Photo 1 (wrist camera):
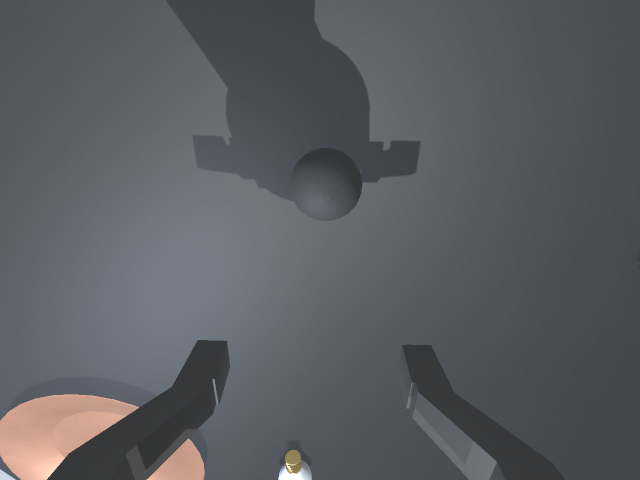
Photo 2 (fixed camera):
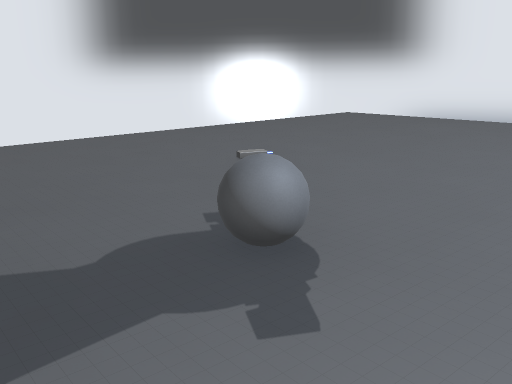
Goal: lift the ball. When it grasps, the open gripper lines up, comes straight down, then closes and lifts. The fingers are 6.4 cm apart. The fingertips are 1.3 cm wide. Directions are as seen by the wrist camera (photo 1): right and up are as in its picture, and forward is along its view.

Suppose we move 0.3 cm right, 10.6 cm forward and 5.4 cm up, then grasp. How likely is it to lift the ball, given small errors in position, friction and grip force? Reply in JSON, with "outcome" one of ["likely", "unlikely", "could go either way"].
{"outcome": "unlikely"}
